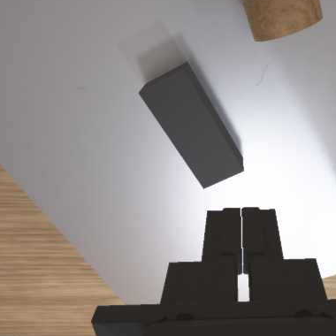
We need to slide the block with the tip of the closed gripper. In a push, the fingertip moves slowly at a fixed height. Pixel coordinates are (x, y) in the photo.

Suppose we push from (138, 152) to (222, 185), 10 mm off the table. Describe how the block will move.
It slides, and turns counterclockwise by about 20° (seen from above).
